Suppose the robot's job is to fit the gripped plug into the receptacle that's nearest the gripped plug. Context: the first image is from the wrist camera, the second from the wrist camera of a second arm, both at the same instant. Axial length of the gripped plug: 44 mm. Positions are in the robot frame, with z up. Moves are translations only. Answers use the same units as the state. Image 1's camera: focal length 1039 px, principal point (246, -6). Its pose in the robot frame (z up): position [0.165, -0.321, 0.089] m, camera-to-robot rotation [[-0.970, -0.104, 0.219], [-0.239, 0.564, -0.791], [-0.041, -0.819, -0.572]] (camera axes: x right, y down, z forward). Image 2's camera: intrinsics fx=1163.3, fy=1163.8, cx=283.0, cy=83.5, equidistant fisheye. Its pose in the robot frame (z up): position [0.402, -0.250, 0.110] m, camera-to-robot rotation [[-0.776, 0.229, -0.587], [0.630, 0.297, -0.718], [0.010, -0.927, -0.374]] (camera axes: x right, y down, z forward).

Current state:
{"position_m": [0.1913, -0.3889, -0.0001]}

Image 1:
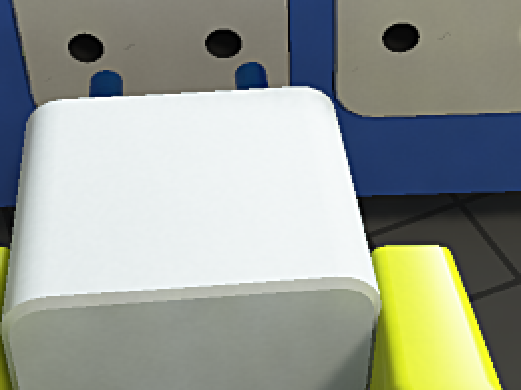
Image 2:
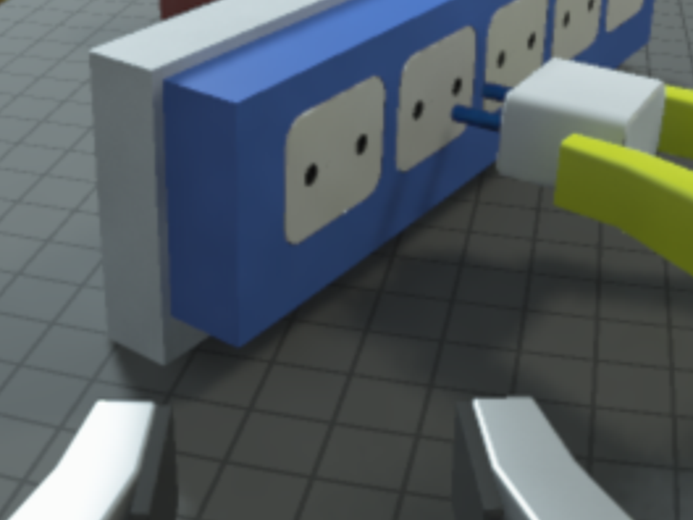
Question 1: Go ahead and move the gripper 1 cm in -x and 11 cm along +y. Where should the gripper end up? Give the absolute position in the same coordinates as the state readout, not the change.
[0.1813, -0.2789, -0.0001]
